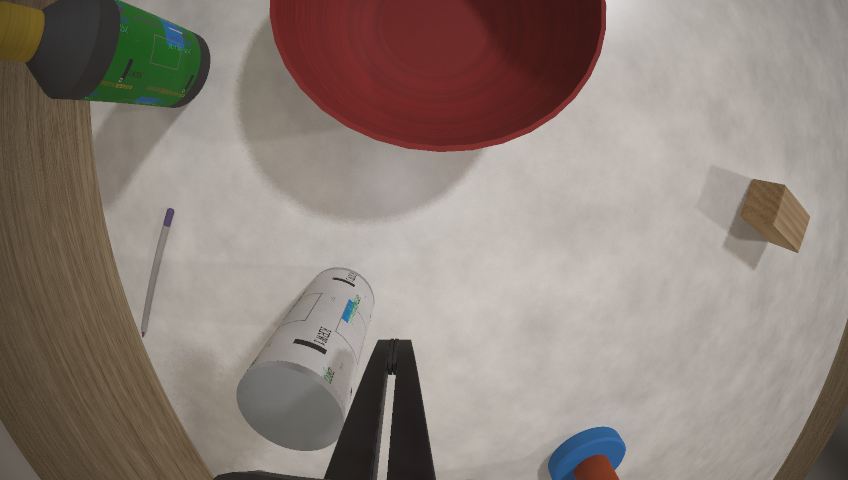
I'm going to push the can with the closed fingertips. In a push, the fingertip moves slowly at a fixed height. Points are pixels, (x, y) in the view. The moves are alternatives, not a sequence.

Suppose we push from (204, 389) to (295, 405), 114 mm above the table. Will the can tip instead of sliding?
Yes

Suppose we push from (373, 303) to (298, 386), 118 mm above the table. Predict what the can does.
It starts to tip over.
